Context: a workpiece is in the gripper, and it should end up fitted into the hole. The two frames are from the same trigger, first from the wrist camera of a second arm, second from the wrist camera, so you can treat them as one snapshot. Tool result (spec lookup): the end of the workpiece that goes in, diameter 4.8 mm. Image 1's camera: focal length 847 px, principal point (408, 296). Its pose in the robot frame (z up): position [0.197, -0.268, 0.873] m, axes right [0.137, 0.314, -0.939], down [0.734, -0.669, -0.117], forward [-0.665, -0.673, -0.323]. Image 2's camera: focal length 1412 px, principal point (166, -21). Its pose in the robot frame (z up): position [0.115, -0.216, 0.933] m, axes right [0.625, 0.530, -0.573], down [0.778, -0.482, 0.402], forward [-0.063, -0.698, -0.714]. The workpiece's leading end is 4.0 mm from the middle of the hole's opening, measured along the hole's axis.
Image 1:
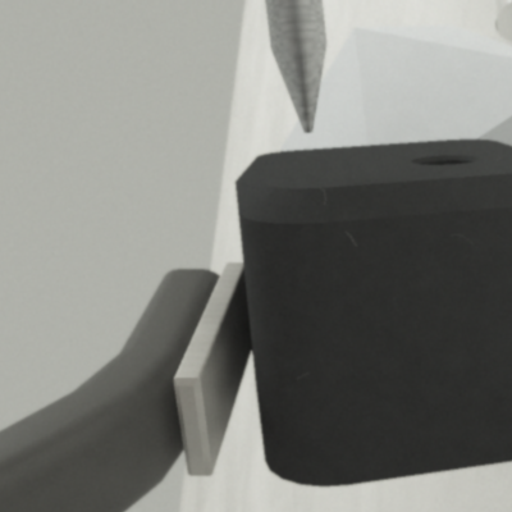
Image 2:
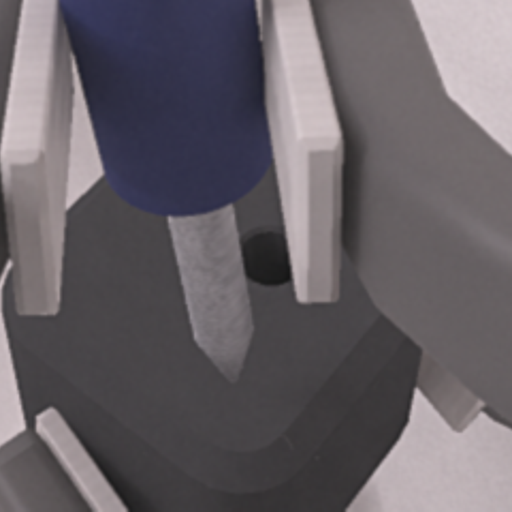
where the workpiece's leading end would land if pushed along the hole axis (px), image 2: (233, 403)
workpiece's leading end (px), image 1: (308, 132)
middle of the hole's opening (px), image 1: (445, 159)
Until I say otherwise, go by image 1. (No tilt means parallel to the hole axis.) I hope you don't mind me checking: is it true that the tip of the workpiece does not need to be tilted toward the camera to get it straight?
Yes
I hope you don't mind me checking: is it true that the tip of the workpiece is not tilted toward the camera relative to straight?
No
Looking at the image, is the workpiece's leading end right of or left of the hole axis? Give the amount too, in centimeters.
1.24 cm left
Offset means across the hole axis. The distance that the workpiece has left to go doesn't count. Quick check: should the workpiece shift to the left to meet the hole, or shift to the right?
It should shift to the right.
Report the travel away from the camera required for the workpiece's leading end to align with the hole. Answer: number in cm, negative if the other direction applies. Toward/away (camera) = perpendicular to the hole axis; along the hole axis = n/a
0.87
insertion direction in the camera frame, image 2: [0.03, 0.70, 0.71]
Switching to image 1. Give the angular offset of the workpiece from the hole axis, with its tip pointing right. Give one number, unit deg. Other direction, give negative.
2.6
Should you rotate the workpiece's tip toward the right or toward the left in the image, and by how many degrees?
Toward the left, 2.6°
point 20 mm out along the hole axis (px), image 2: (276, 118)
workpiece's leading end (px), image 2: (233, 379)
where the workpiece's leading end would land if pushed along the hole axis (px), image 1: (312, 179)
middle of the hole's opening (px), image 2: (270, 255)
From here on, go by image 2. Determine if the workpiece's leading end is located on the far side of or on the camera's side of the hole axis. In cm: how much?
1.48 cm to the camera's side
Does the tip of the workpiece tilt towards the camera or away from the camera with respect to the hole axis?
towards
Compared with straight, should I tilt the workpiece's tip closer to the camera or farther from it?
Farther from the camera.
